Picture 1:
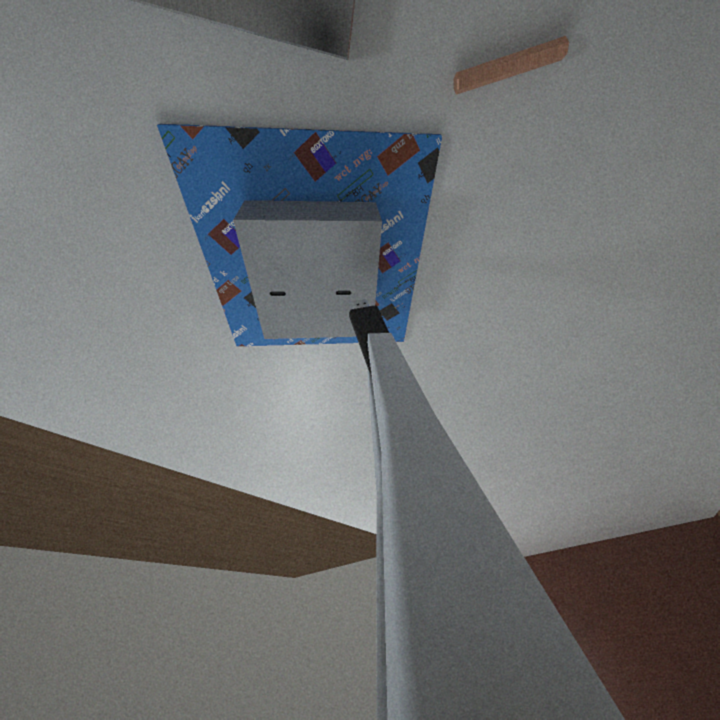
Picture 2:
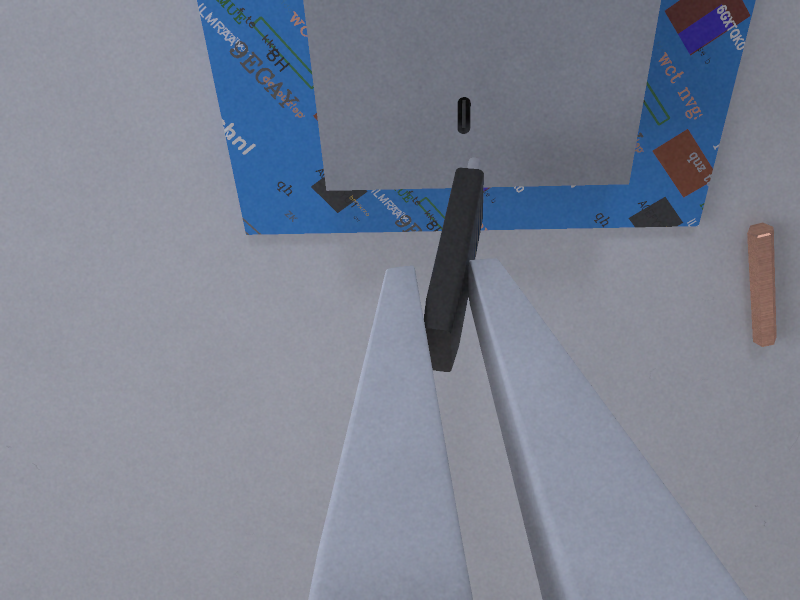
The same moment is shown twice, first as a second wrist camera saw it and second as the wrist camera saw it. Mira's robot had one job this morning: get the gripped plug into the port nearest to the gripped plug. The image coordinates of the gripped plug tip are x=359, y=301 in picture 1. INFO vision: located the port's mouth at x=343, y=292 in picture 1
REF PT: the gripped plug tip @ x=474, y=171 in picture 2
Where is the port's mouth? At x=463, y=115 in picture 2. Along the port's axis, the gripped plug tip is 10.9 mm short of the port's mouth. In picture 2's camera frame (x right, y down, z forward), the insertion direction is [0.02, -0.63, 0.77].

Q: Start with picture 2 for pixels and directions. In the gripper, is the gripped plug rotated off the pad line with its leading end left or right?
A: Right
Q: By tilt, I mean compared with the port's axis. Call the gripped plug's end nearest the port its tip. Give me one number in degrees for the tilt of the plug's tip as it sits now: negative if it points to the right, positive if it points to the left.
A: -12°
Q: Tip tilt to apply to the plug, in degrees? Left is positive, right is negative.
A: +12°
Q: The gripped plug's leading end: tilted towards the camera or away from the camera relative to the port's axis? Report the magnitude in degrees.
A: 11° towards
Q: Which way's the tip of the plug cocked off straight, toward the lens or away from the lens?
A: Toward
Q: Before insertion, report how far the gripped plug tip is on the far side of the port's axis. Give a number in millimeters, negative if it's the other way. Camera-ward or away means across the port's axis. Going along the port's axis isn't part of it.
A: 7.9
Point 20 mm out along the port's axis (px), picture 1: x=345, y=315
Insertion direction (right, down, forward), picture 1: [-0.09, -0.71, 0.70]
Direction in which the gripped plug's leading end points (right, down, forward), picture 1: [-0.29, -0.80, 0.52]
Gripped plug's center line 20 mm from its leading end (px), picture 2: x=460, y=239
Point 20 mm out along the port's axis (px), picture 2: x=467, y=160
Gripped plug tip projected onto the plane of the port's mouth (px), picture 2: x=472, y=147
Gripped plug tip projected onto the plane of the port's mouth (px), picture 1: x=357, y=289
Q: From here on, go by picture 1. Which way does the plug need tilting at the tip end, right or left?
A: Right
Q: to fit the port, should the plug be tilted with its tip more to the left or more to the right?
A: right
